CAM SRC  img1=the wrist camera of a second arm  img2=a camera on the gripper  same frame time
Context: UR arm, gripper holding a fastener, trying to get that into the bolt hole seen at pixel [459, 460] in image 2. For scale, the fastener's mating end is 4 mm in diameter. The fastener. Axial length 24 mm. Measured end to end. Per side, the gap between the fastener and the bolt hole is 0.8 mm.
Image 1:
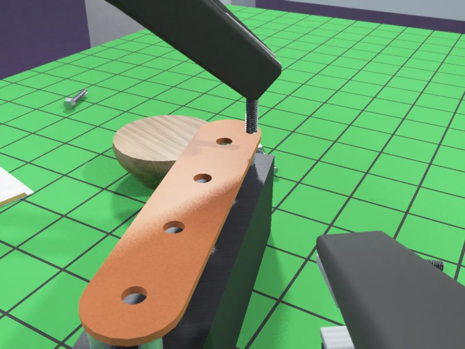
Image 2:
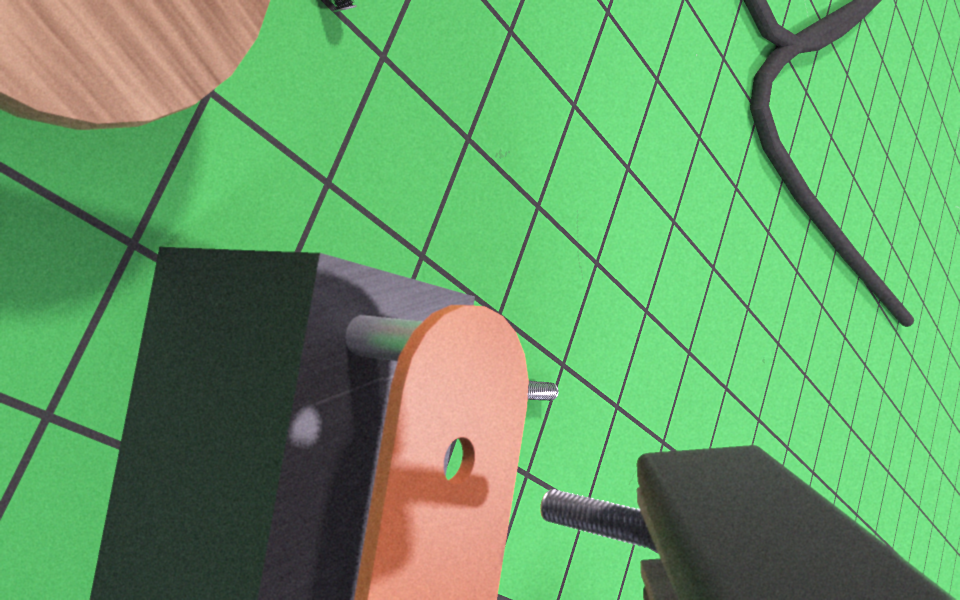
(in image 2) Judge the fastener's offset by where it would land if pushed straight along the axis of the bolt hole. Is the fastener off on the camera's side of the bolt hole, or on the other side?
the other side
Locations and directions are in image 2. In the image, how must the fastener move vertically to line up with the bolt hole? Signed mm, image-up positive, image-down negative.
+2.6 mm
